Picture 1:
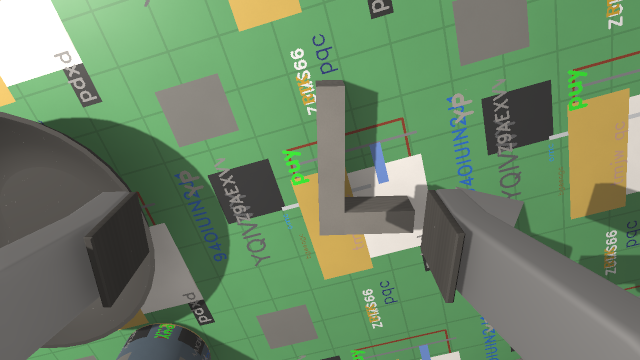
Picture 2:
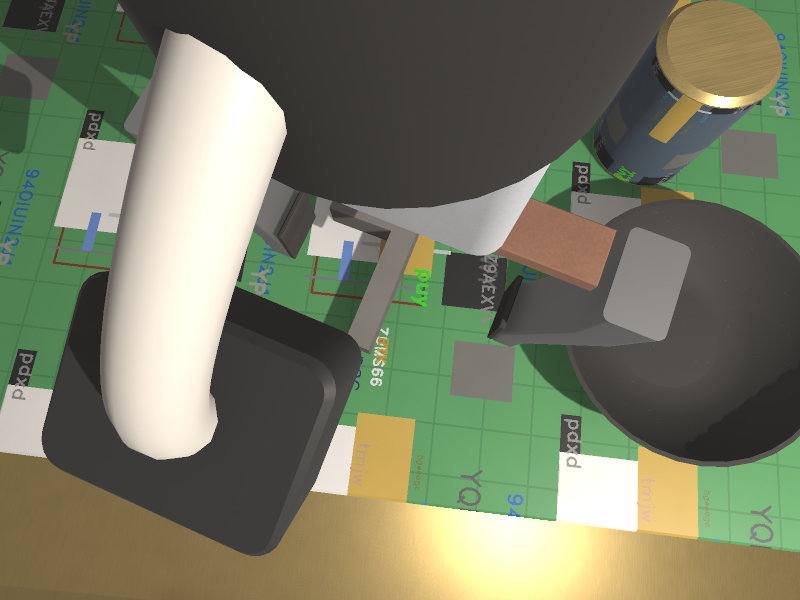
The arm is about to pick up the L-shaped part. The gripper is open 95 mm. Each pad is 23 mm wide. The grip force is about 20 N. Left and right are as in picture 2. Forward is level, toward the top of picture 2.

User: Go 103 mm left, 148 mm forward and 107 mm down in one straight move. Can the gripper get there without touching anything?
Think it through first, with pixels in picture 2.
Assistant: Path of the gripper's tip: (399, 275) to (258, 120)
Height above the table: 140 mm to 34 mm
Nothing is in the way.
Answer: Yes
